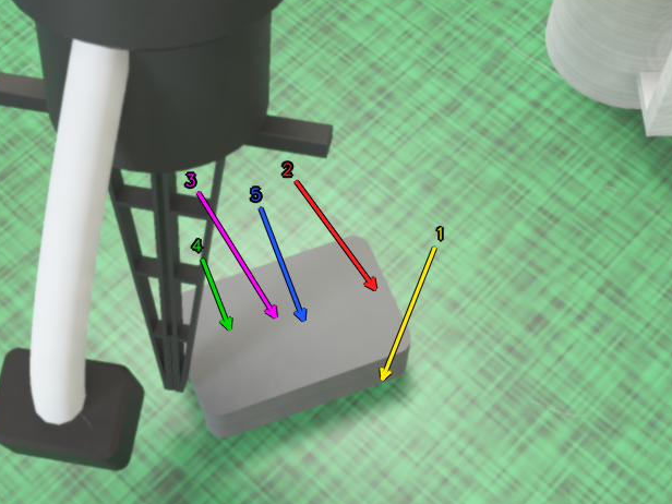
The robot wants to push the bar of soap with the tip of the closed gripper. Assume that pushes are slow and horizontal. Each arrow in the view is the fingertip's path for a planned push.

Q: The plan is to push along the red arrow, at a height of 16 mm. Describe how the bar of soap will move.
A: It slides, and turns clockwise by about 25° (seen from above).
